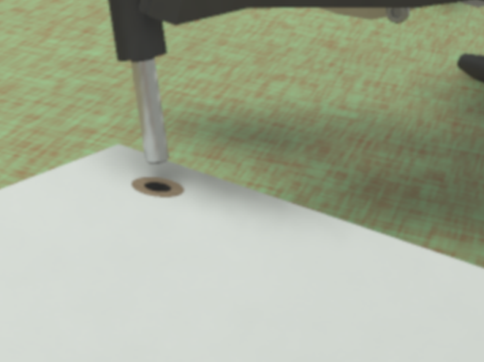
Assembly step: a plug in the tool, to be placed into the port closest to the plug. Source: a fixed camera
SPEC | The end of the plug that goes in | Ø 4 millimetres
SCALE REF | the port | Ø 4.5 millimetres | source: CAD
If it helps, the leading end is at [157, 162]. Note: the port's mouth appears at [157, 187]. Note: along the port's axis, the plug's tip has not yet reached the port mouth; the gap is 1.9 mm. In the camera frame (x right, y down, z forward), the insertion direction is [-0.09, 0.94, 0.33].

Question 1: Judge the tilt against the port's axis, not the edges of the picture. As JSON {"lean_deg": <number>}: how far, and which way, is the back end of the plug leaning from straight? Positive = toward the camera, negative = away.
{"lean_deg": -8.0}
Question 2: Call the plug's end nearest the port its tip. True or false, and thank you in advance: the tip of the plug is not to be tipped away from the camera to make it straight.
False
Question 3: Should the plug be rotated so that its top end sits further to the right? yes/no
yes
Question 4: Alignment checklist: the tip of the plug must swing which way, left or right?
left
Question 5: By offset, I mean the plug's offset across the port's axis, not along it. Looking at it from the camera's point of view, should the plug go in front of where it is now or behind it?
front
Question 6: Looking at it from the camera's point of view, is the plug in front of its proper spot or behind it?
behind
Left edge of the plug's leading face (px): [149, 163]
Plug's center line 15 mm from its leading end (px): [144, 74]
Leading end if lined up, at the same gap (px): [159, 176]
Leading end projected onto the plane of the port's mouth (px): [156, 173]
